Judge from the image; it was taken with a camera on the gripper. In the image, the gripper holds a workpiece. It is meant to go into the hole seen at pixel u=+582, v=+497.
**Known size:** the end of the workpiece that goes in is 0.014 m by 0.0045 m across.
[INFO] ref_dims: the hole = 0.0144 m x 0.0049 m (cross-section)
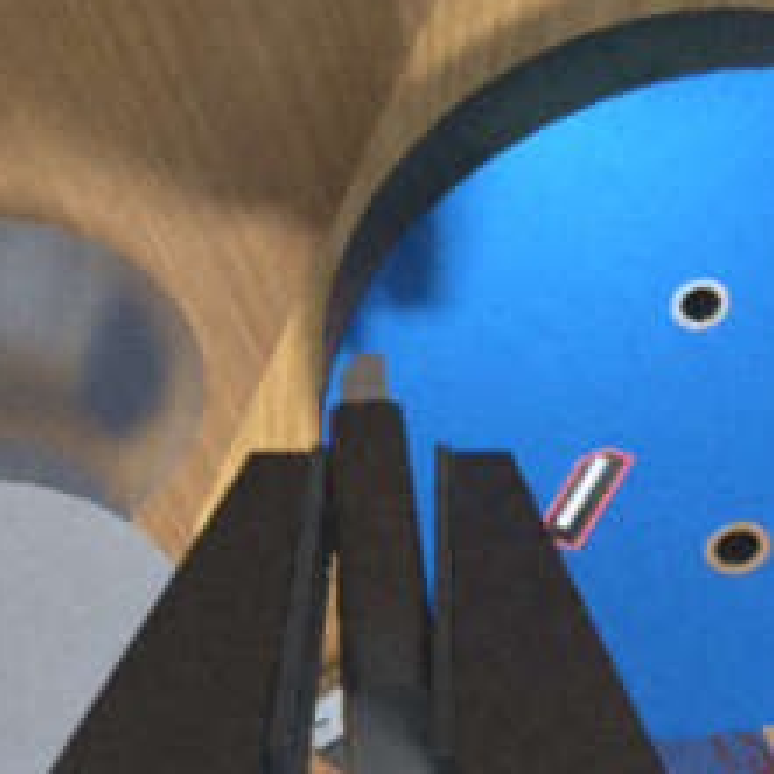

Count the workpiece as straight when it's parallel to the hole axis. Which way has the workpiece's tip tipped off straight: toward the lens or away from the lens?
Toward the lens, by 2°.

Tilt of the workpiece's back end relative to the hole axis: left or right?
right

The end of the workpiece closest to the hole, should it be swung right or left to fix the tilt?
It should be swung right.

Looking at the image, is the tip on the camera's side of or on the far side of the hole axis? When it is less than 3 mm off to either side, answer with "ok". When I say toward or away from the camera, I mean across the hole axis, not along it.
camera's side

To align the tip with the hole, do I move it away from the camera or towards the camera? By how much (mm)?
28.2 mm away

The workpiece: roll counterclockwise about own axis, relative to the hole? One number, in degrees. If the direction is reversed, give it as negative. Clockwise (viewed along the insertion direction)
24

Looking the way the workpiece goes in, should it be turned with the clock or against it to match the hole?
With it

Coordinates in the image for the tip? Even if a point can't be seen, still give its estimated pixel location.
(362, 409)

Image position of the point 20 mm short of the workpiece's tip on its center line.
(374, 542)

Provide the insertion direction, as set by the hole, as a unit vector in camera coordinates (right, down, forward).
[-0.06, -0.47, 0.88]

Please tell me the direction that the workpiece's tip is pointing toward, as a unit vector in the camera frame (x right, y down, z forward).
[-0.10, -0.49, 0.87]

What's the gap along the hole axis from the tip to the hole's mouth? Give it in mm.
15.6 mm

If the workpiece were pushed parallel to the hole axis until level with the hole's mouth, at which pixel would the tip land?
(360, 329)

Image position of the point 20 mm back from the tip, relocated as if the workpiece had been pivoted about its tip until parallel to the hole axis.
(364, 538)
